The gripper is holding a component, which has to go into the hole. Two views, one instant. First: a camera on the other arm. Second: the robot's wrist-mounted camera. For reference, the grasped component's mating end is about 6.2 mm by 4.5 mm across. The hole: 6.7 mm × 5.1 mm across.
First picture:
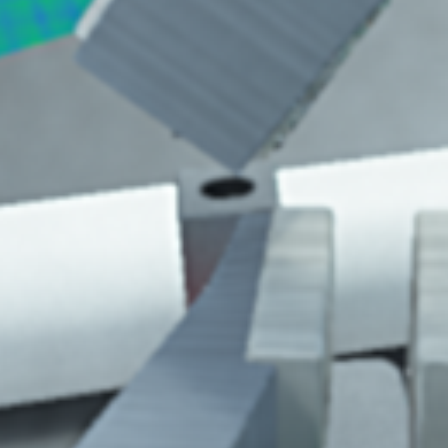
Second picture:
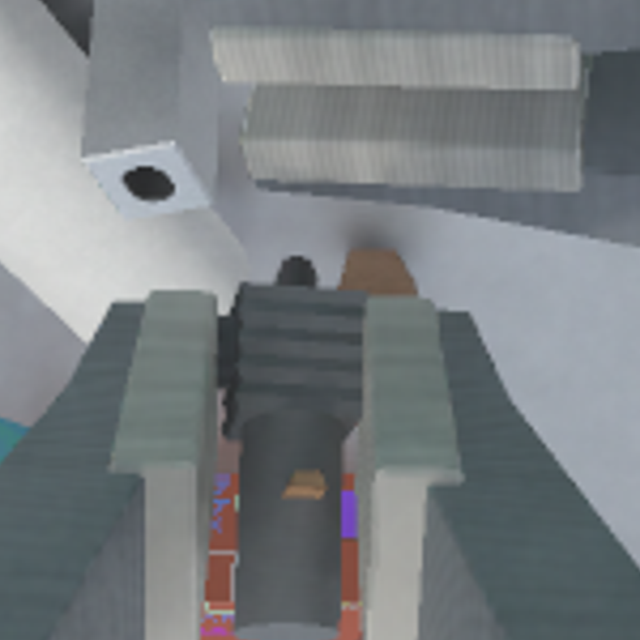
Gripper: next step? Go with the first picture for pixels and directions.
Tilt the component's back end 11° right and 5° towards the camera, pivoting on its leading end. Twist it 26° counterclockwise, as seen from its back end. Shift the component 0.0047 m left and 0.0188 m away from the camera. Then push it straight in.
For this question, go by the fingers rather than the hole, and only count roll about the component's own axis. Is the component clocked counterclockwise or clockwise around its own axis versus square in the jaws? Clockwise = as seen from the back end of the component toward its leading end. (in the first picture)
Clockwise
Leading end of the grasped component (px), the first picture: (265,145)
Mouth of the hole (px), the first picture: (227,187)
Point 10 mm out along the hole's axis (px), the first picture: (222,117)
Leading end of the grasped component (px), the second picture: (296,263)
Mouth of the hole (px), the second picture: (148,184)
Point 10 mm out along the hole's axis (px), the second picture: (144,259)
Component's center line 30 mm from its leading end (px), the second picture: (288,556)
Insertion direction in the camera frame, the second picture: [0.02, -0.84, 0.55]
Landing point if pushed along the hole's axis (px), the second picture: (296,133)
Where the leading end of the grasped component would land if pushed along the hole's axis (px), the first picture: (273,270)
